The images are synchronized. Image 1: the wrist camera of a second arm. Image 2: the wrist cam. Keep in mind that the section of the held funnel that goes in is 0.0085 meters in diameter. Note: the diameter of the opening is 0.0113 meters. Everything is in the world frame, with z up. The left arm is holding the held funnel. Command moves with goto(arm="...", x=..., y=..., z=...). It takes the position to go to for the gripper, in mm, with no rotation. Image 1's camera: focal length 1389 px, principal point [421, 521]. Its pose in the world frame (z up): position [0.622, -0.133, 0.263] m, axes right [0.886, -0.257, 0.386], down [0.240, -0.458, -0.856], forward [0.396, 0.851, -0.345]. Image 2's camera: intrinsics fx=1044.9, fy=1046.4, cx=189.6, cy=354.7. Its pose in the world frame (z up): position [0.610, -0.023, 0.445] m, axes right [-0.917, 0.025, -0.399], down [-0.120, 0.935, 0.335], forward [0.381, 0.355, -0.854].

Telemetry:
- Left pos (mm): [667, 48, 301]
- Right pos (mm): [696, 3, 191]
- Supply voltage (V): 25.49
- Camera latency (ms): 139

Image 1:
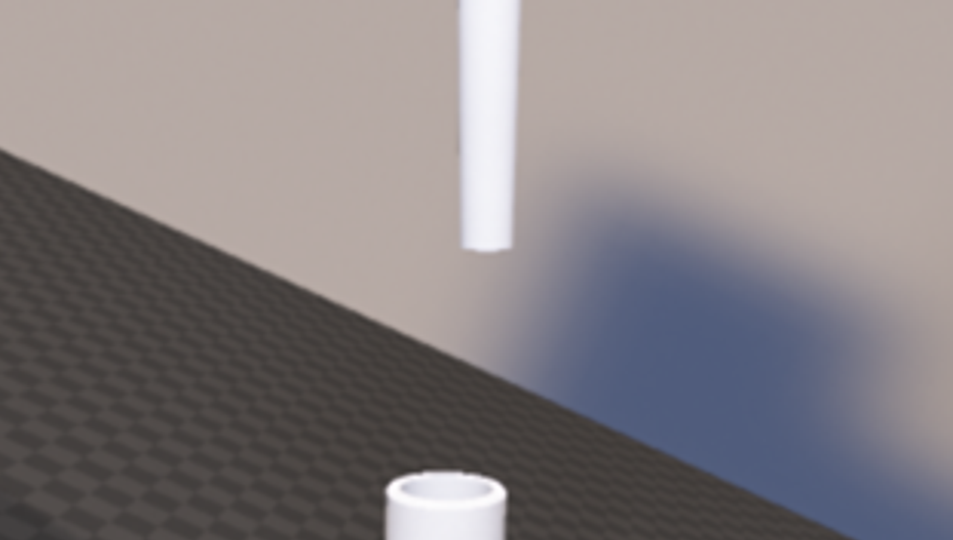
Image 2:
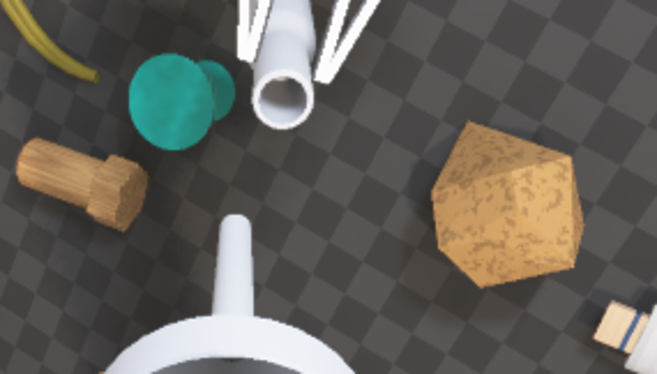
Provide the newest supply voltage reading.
25.49 V
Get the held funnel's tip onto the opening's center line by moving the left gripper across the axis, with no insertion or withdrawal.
goto(arm="left", x=656, y=28, z=301)
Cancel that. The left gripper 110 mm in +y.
goto(arm="left", x=667, y=158, z=301)
